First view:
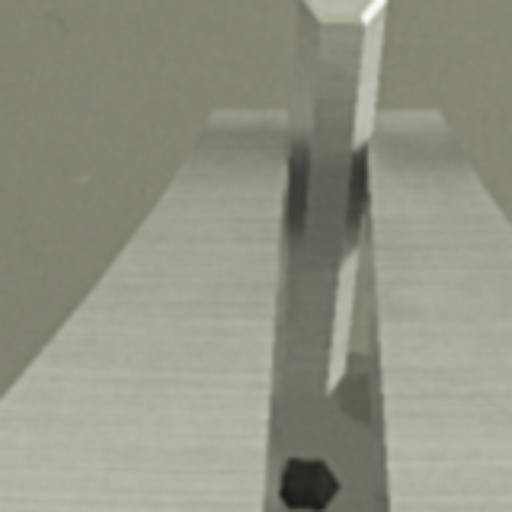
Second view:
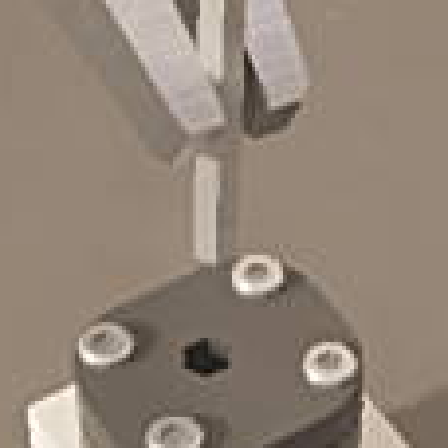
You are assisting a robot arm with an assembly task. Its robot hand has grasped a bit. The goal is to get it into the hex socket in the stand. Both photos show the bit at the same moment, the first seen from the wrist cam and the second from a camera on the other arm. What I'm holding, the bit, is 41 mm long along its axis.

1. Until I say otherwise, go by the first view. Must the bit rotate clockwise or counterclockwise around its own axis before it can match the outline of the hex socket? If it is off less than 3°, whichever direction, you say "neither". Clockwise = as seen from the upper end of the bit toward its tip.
neither
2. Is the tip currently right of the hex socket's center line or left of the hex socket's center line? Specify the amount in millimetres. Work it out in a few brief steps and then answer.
Tip at (309, 373), hex socket at (305, 484)
Gap along the axis ≈ 16.9 mm
Pushed straight in, it lands at (286, 484)
Its miss has a component of 19.1 px left
Scale that way ≈ 11.55 px/mm
Offset = 19.1 / 11.55 = 1.7 mm
Final answer: left, 1.7 mm
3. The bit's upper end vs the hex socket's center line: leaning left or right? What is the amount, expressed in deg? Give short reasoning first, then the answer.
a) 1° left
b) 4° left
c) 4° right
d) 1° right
Tip at (309, 373)
30 mm back along its center line: (332, 117)
If it were straight, that would be at (363, 114)
The difference has a component of 29.3 px left
At about 15.0 px/mm, that's 29.3 / 15.0 = 2.0 mm
Its upper end leans asin(2.0 / 30) = 4° that way, so its tip points right
Final answer: b
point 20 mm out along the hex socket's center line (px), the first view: (335, 351)
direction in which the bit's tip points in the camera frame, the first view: [-0.06, 0.75, 0.66]
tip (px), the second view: (215, 250)
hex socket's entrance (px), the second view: (207, 357)
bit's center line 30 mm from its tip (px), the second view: (221, 42)
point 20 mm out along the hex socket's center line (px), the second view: (201, 237)
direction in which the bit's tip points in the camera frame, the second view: [-0.09, 0.77, 0.63]
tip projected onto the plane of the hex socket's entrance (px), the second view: (219, 350)
